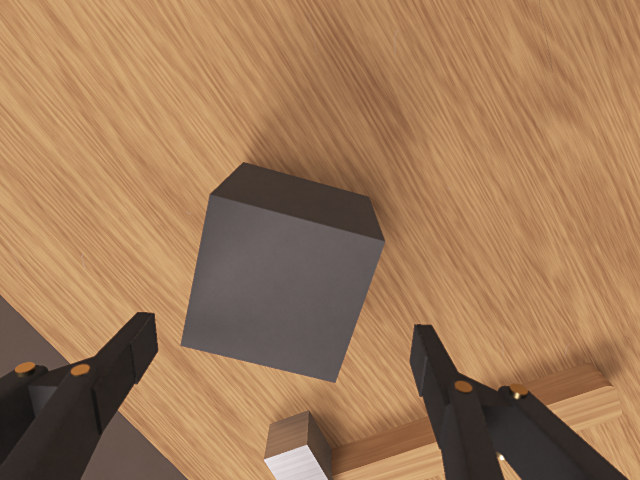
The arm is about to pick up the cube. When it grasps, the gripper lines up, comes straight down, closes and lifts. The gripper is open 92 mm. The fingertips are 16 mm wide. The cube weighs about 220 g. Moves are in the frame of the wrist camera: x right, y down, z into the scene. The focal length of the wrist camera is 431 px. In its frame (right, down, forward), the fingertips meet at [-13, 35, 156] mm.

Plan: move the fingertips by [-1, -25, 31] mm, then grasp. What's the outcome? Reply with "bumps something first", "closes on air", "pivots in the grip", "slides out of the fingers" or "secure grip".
secure grip

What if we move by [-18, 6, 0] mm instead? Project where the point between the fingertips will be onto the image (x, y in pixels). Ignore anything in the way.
[235, 354]

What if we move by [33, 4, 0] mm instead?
[374, 349]

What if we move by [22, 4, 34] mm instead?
[339, 328]

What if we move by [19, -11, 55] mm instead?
[332, 290]

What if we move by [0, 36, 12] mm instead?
[286, 423]

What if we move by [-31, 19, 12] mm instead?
[207, 379]

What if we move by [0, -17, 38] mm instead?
[291, 280]

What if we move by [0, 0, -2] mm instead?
[283, 338]
